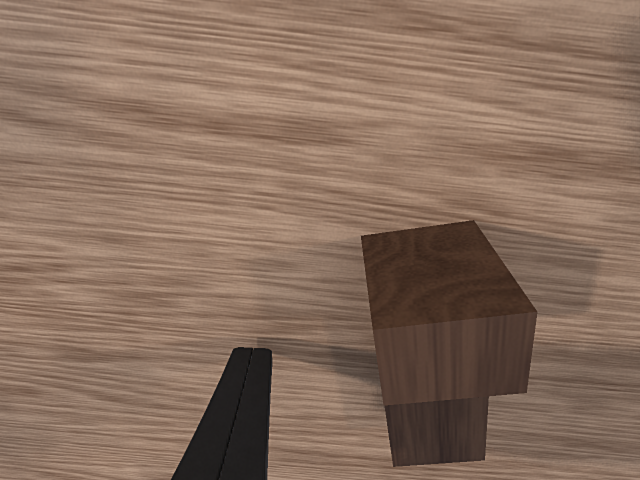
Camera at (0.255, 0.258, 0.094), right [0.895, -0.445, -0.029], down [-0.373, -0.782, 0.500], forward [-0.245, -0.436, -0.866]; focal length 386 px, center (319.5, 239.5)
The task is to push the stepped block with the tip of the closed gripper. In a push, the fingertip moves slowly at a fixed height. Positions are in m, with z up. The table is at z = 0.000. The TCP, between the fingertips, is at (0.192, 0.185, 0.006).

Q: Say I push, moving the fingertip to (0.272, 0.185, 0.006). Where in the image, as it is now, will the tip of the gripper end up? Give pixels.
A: (506, 264)

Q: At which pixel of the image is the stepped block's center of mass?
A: (431, 352)

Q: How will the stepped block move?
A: It slides, and turns clockwise by about 50° (seen from above).

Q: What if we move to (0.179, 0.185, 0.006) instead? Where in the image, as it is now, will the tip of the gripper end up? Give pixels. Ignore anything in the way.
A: (220, 366)
